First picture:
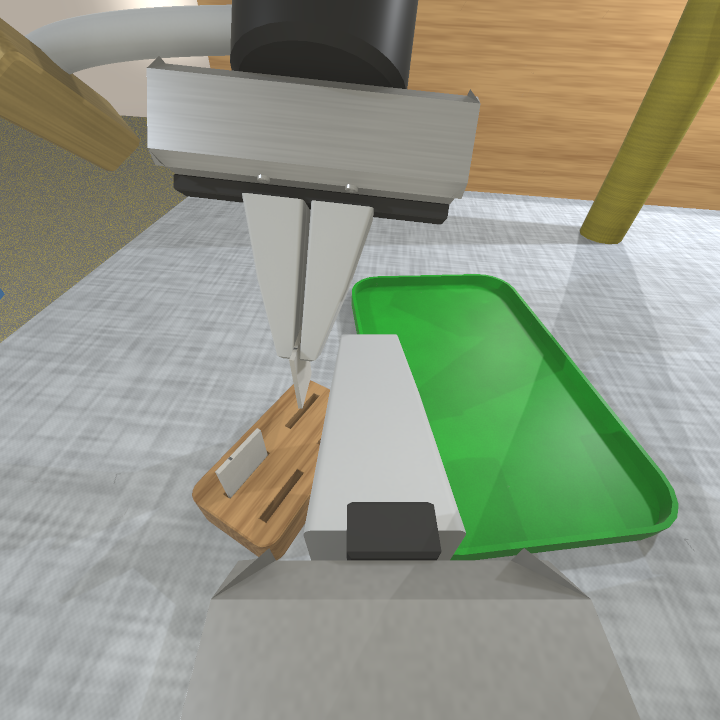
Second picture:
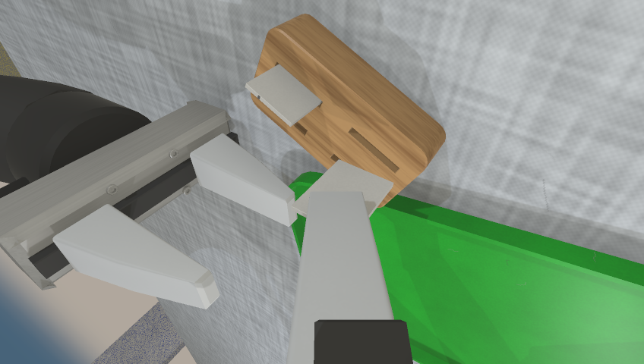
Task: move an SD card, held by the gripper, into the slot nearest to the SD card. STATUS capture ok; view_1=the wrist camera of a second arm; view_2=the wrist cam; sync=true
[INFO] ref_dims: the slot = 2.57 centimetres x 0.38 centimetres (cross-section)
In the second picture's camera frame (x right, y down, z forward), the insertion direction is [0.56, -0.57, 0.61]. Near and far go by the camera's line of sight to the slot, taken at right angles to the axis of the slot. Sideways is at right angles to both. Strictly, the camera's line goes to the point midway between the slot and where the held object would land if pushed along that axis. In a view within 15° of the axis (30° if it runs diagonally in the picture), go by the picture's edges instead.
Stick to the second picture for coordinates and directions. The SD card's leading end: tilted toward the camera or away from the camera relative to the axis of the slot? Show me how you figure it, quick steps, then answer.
If it were straight, the SD card would be seen about 47° from end-on
It's seen about 45° from end-on
Its rear end leans 47 - 45 = 2° toward the camera, so its leading end points away from the camera
So: away

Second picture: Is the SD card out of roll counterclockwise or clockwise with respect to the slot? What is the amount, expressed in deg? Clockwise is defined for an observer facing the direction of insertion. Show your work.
Across its leading end, its midline runs from (338, 161) to (393, 184)
Matched to the slot, that would run from (342, 152) to (388, 193)
So it's rolled about 25° counterclockwise
So: counterclockwise, 25 deg

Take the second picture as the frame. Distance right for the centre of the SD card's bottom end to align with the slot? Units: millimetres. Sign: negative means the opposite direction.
-3.6

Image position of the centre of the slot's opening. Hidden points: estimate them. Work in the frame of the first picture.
(302, 410)

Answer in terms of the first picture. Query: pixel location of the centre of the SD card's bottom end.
(305, 390)

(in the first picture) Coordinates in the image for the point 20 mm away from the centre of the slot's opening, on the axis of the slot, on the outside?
(299, 384)

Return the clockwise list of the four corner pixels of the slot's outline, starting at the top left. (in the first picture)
(313, 392), (319, 395), (290, 428), (284, 425)

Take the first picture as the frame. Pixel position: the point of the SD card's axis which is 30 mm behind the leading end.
(298, 345)

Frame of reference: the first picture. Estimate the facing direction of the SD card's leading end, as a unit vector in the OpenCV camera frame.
[0.00, 0.72, 0.70]

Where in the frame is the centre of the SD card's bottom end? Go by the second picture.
(365, 172)

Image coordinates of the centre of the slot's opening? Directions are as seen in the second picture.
(373, 150)

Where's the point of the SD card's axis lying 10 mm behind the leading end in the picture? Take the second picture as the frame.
(352, 186)

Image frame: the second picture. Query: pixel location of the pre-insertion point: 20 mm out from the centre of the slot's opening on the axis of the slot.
(347, 177)

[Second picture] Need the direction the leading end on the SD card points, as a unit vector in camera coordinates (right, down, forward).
[0.54, -0.54, 0.64]

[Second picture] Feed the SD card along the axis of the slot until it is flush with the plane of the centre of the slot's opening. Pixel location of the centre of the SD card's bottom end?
(379, 156)

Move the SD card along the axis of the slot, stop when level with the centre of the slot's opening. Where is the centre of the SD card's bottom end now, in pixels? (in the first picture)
(306, 405)

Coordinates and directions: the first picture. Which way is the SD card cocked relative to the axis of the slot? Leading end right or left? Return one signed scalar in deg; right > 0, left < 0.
2

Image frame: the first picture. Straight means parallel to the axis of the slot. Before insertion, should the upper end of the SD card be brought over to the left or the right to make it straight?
right
